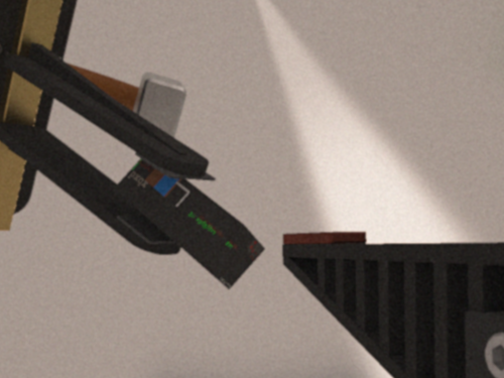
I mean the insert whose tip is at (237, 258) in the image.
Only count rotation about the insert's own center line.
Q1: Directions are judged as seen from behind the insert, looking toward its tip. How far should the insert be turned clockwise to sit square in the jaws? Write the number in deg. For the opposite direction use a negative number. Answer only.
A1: 31
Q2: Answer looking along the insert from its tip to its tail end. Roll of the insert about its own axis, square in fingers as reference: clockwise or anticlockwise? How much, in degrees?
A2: 31° clockwise
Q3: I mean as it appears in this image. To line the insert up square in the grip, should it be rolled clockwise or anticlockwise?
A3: Anticlockwise
